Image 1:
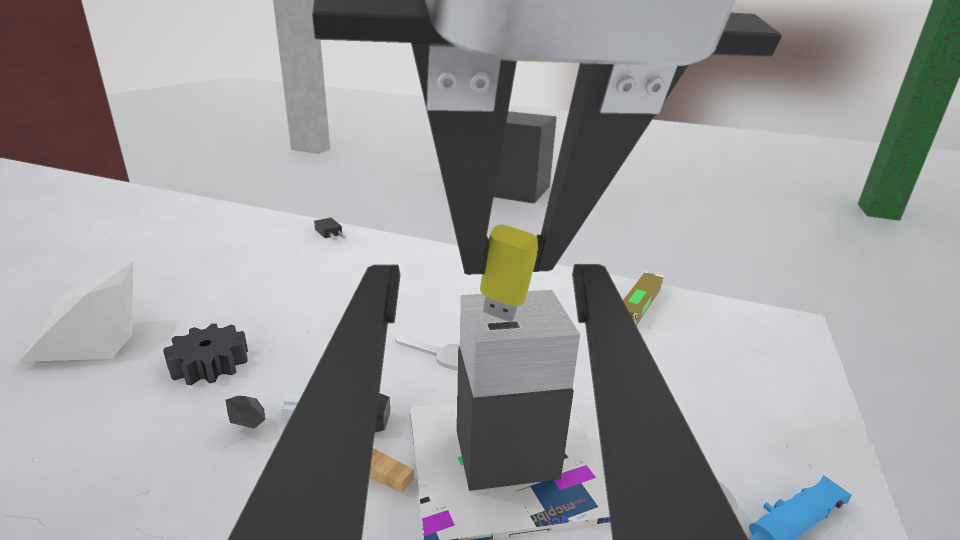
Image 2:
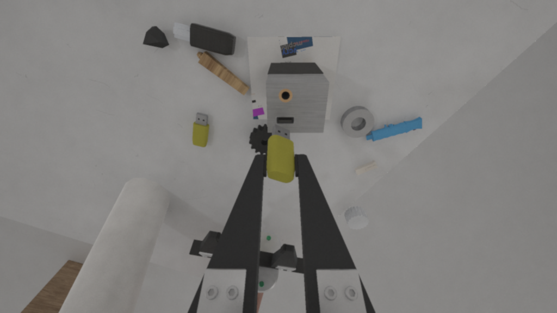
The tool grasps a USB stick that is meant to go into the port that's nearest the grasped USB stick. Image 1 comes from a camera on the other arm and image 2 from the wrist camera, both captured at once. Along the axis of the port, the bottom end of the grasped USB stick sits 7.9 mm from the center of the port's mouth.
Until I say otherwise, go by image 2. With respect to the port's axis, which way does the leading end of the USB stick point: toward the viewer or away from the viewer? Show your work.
If it were straight, the USB stick would be seen about 25° from end-on
It's seen about 44° from end-on
Its back end leans 44 - 25 = 19° away from the viewer, so its leading end points toward the viewer
Answer: Toward

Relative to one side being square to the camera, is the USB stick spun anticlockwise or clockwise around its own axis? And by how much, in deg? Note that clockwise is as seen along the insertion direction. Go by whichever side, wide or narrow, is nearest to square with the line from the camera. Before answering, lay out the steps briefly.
Across its leading end, its midline runs from (273, 125) to (288, 132)
Square to the camera, that would run from (272, 129) to (289, 129)
So it's rolled about 30° clockwise
Answer: 30° clockwise

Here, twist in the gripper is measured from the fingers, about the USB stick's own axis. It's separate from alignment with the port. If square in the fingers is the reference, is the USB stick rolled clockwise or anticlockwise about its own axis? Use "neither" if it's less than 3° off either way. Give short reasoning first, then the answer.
Across its leading end, its midline runs from (273, 125) to (288, 132)
Square in the fingers, that would run from (272, 129) to (289, 129)
So it's rolled about 30° clockwise
Answer: Clockwise

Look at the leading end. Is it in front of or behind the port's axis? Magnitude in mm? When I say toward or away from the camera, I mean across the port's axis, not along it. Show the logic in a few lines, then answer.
Image 2: leading end at (281, 129), port at (285, 120)
Image 1: leading end at (498, 313), port at (503, 325)
Let g be the gap along the axis, d the offset away from image 2's camera, and s the offset to the right in image 2
s ≈ -3.0 mm
In image 2 it looks 6.0 mm out along the axis: 0.39 g + 0.92 d + 0.02 s = 6.0
In image 1 it looks 4.5 mm out along the axis: 0.84 g - 0.52 d + 0.14 s = 4.5
Solving: g = 7.9 mm, d = 3.3 mm
Answer: 3.3 mm behind

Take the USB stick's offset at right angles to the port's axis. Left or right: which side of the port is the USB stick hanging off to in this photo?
left

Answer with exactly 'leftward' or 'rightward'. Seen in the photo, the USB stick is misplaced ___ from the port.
leftward

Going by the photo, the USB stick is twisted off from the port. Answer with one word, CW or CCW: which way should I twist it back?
CCW
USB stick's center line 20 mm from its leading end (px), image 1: (506, 278)
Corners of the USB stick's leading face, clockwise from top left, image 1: (486, 304), (515, 314), (511, 322), (482, 312)
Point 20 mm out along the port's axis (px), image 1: (506, 281)
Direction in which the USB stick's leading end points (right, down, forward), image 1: [-0.10, 0.69, 0.71]
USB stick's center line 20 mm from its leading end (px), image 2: (280, 150)
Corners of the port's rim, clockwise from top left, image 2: (276, 117), (294, 117), (293, 123), (276, 123)
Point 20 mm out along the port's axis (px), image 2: (285, 132)
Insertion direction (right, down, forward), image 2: [0.02, -0.54, 0.84]
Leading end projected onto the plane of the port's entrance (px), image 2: (281, 124)
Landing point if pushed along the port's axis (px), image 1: (497, 330)
